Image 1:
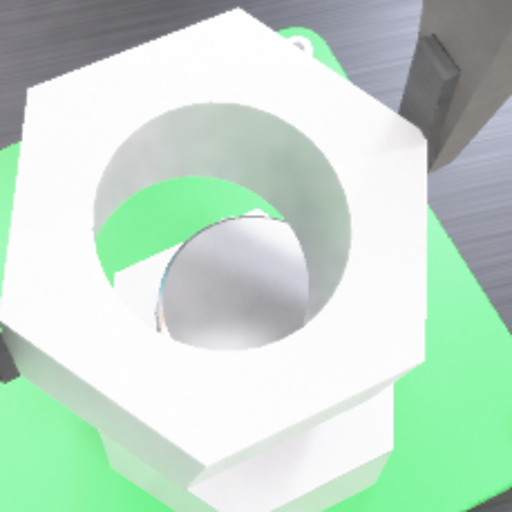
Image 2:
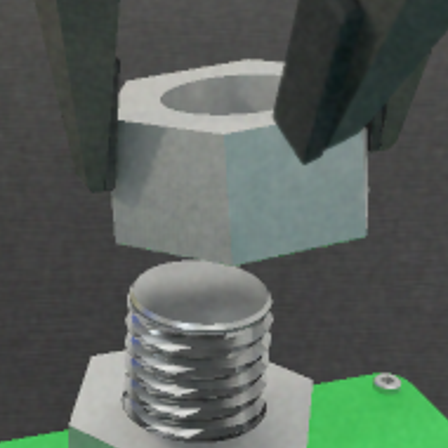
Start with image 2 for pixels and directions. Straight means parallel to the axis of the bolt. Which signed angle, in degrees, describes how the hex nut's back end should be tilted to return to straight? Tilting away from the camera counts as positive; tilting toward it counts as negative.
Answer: -6.7°
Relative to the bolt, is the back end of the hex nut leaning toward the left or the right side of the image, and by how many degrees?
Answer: Toward the left side, 7.1 degrees
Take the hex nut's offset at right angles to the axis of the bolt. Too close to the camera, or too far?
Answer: Too far.
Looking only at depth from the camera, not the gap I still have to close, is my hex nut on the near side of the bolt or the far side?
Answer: It's on the far side.
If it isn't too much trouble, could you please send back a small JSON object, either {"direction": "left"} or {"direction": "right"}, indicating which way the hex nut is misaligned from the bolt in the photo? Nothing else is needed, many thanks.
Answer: {"direction": "right"}
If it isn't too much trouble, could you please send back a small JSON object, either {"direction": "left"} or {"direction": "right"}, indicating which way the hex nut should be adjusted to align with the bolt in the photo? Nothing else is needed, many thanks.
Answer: {"direction": "left"}
